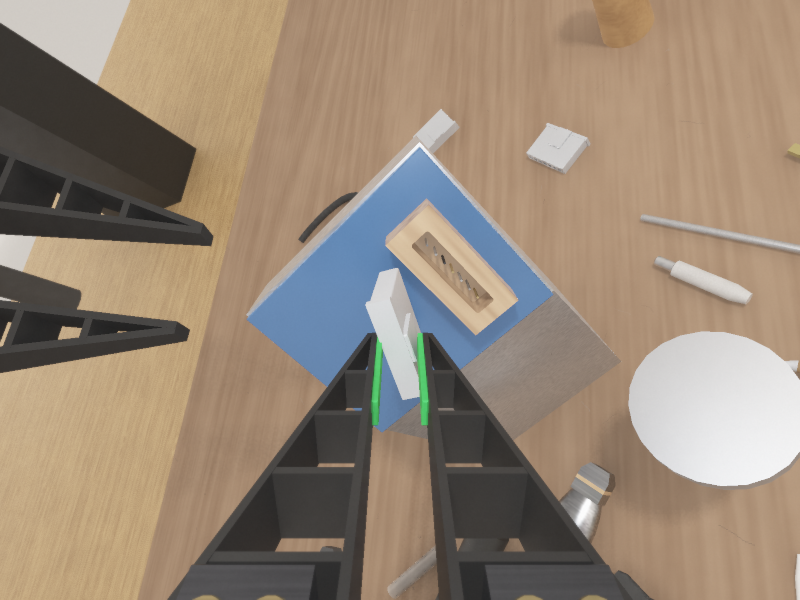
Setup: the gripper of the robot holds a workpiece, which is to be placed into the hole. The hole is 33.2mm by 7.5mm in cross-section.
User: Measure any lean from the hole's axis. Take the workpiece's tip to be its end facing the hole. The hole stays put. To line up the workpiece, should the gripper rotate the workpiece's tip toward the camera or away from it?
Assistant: Rotate the tip 3° away from the camera.
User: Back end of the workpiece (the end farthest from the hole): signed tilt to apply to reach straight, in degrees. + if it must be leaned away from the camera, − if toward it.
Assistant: -3°
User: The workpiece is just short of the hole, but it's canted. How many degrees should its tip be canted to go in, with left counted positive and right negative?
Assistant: +6°
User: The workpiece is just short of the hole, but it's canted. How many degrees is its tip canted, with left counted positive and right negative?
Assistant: -6°
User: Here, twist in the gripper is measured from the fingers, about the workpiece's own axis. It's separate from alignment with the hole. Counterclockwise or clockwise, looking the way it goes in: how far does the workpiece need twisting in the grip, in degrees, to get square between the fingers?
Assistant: clockwise, 18 degrees
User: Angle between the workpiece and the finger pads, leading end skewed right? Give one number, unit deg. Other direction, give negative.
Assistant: 5
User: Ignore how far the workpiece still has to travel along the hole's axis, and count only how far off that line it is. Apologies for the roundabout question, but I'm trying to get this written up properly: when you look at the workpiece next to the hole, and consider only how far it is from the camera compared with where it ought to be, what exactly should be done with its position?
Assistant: Move it closer to the camera
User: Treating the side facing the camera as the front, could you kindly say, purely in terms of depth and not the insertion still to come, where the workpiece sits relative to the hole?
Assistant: Behind it
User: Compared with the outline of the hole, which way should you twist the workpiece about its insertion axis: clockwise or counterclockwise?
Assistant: Twist it counterclockwise.
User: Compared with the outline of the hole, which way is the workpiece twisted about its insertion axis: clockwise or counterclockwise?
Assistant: It's twisted clockwise.
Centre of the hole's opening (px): [453, 273]
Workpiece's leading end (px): [403, 312]
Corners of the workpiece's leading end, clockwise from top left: [378, 272], [398, 266], [427, 349], [408, 353]
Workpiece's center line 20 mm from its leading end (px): [398, 343]
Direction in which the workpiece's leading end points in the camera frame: [0.09, -0.45, 0.89]
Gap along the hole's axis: 1.1 mm
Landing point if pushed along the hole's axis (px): [403, 311]
